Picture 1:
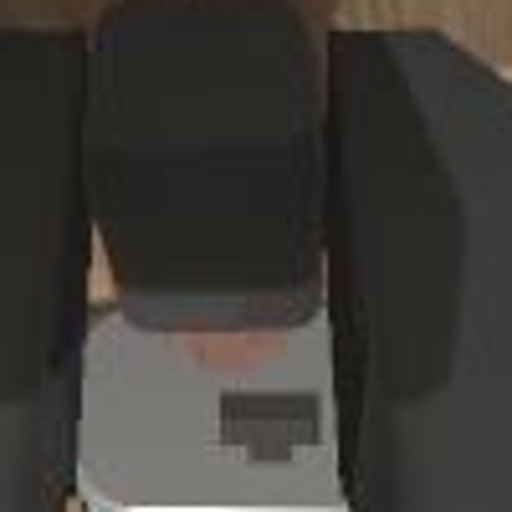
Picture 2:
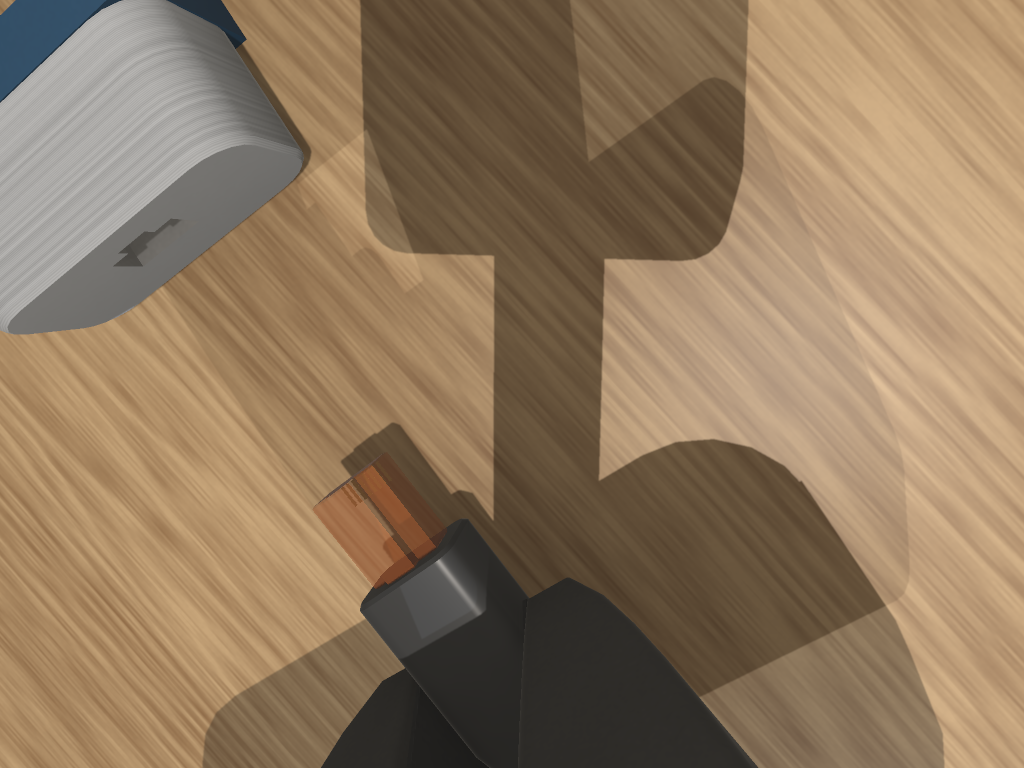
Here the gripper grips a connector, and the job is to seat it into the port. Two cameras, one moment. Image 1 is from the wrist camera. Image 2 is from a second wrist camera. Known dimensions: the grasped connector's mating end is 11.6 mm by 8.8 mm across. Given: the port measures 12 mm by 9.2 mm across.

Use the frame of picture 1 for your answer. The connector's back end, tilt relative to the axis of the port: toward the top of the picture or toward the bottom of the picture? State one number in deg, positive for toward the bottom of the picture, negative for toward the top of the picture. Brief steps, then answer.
Tip at (227, 320)
30 mm back along its center line: (211, 186)
If it were straight, that would be at (231, 211)
The difference has a component of 25.8 px toward the top of the picture
At about 11.39 px/mm, that's 25.8 / 11.39 = 2.3 mm
Its back end leans asin(2.3 / 30) = 4° that way, so its tip points toward the bottom of the picture
=> -4
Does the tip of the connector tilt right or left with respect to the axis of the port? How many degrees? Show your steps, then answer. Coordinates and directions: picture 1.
Tip at (227, 320)
30 mm back along its center line: (211, 186)
If it were straight, that would be at (231, 211)
The difference has a component of 19.8 px left
At about 12.52 px/mm, that's 19.8 / 12.52 = 1.6 mm
Its back end leans asin(1.6 / 30) = 3° that way, so its tip points right
=> right, 3°
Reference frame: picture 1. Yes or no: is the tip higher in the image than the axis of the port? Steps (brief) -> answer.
Tip at (227, 320), port at (269, 418)
Gap along the axis ≈ 44.3 mm
Pushed straight in, it lands at (223, 424)
Its miss has a component of 6.0 px toward the bottom of the picture
Scale that way ≈ 7.78 px/mm
Offset = 6.0 / 7.78 = 0.8 mm
=> no
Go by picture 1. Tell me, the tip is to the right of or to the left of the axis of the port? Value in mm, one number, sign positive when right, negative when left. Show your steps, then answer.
Tip at (227, 320), port at (269, 418)
Gap along the axis ≈ 44.3 mm
Pushed straight in, it lands at (223, 424)
Its miss has a component of 46.0 px left
Scale that way ≈ 8.37 px/mm
Offset = 46.0 / 8.37 = 5.5 mm
=> -5.5
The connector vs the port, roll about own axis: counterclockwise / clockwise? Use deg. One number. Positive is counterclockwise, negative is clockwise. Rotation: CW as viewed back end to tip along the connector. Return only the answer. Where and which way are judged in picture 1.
0
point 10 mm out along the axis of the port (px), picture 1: (272, 398)
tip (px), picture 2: (349, 479)
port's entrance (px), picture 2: (156, 243)
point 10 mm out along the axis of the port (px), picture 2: (194, 300)
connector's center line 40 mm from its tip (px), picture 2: (516, 691)
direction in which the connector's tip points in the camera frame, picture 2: [-0.60, -0.79, -0.07]
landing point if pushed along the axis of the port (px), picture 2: (179, 221)
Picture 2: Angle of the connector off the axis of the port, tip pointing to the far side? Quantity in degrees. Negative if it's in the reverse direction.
-2
